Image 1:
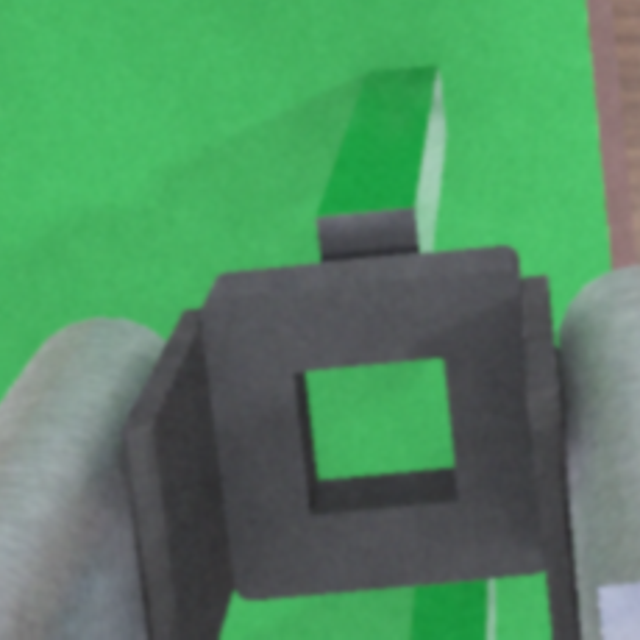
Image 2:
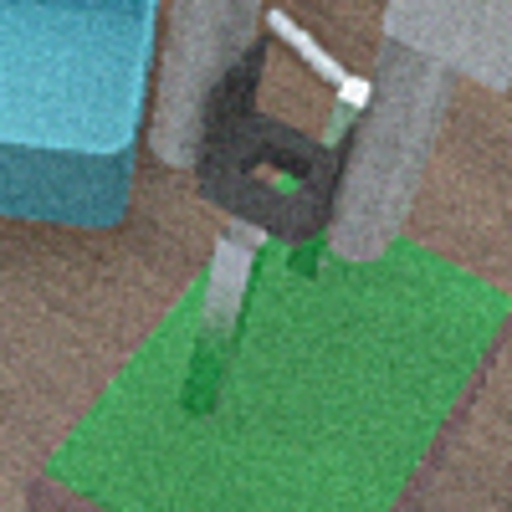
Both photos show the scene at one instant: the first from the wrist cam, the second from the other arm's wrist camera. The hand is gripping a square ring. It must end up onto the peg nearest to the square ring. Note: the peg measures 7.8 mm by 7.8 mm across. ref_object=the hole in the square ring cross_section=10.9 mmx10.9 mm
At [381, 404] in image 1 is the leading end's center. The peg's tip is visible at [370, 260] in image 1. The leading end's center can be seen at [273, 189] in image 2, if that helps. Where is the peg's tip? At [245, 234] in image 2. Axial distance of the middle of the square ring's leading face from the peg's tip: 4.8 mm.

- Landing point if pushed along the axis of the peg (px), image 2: [268, 205]
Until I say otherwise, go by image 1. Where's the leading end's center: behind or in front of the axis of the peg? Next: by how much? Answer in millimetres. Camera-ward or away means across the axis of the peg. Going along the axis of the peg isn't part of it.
Behind, 10 mm
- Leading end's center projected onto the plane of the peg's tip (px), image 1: [385, 383]
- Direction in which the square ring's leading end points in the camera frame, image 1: [0.01, -0.13, 0.99]
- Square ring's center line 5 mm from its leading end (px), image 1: [377, 428]
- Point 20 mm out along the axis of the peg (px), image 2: [263, 165]
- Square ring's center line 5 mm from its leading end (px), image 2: [277, 172]
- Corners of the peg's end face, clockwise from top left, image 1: [315, 217], [415, 207], [425, 304], [326, 313]
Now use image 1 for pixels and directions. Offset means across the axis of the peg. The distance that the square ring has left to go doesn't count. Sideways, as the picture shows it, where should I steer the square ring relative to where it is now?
Further left
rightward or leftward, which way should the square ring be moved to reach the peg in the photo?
leftward
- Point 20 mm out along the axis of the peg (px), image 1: [351, 343]
